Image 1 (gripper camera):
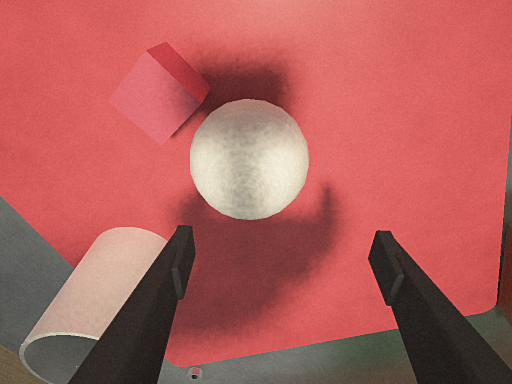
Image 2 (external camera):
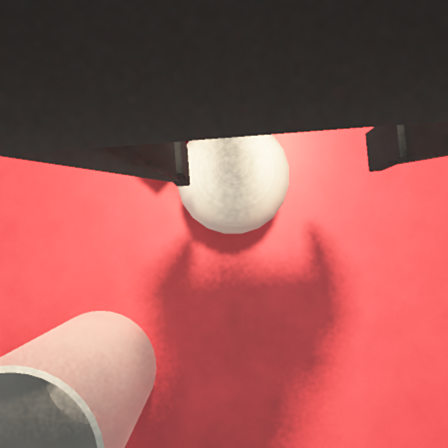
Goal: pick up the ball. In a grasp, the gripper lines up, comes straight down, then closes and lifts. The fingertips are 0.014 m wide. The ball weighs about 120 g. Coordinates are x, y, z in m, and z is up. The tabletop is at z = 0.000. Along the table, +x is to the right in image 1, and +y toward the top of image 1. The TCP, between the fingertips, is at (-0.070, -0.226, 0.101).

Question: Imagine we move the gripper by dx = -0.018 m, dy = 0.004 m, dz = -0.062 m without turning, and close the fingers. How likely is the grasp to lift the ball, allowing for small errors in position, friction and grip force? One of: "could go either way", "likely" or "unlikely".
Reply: likely

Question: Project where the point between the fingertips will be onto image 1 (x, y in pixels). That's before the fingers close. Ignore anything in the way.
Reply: (248, 165)

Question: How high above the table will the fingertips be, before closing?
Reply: 0.040 m
